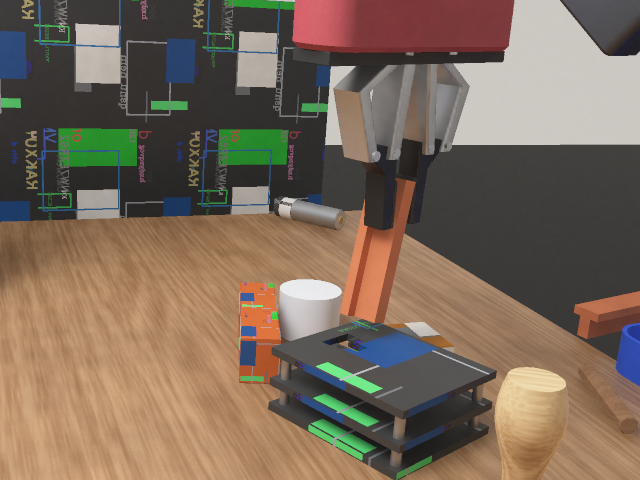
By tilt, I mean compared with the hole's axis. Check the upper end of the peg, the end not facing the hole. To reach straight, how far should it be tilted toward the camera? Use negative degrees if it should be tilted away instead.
12°
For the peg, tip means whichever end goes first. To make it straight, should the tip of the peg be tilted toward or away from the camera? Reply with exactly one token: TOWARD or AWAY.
AWAY
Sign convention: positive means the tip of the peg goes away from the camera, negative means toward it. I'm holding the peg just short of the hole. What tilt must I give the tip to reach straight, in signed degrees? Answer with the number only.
12
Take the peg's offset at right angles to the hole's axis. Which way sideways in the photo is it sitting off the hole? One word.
right
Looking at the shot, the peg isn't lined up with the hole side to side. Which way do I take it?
Left
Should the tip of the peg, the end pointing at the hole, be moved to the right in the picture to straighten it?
Yes
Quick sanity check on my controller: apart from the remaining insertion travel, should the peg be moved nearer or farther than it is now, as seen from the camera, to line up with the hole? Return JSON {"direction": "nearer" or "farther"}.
{"direction": "nearer"}
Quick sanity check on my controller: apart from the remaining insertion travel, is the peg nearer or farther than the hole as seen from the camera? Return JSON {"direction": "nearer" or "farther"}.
{"direction": "farther"}
